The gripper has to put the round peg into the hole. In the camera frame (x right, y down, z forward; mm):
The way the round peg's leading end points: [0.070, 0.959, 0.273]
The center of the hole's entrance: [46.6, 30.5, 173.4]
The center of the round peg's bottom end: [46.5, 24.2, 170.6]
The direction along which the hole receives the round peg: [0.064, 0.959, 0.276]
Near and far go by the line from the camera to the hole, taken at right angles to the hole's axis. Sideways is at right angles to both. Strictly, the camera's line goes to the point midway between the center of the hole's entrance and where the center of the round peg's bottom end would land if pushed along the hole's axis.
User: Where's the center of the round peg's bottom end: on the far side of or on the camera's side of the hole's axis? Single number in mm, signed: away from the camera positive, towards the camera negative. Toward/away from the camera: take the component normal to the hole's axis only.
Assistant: -0.9

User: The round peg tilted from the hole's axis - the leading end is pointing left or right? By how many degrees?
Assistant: 0 degrees

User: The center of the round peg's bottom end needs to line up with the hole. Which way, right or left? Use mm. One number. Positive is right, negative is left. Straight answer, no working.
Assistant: -0.5
